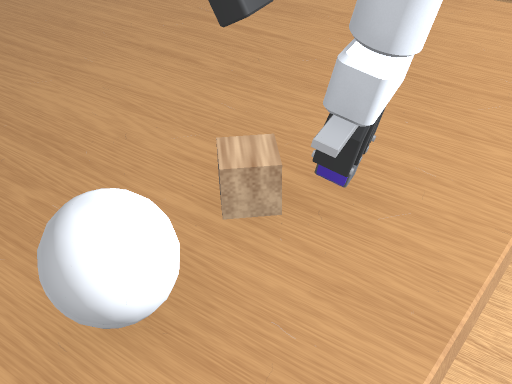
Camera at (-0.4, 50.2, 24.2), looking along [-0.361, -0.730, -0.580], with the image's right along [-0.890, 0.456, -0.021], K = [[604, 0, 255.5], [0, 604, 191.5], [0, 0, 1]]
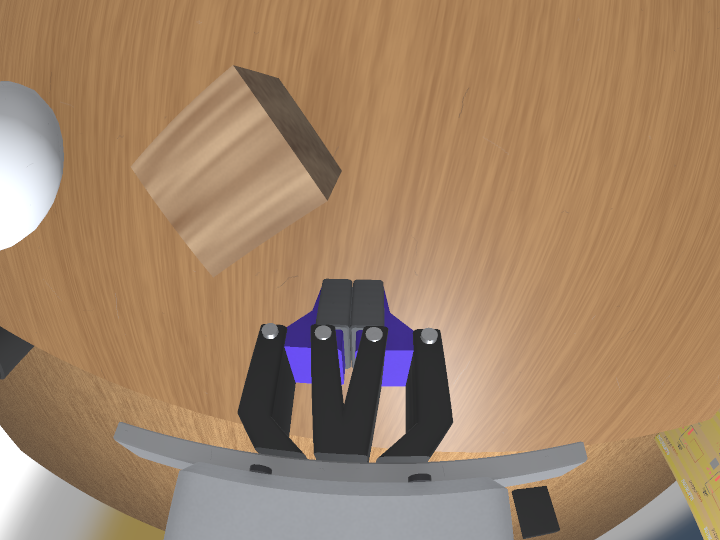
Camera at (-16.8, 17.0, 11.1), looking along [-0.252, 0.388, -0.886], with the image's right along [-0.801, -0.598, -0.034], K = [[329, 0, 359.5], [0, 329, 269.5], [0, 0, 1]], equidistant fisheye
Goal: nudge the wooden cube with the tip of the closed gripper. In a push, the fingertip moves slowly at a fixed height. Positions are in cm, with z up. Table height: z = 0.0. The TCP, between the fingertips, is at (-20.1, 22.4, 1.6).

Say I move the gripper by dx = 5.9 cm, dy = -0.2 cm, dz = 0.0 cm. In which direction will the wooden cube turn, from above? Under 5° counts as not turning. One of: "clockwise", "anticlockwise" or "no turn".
clockwise

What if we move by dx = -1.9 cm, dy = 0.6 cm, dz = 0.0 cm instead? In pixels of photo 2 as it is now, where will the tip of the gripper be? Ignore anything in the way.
(385, 340)

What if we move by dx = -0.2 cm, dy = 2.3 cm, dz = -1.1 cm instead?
(326, 328)
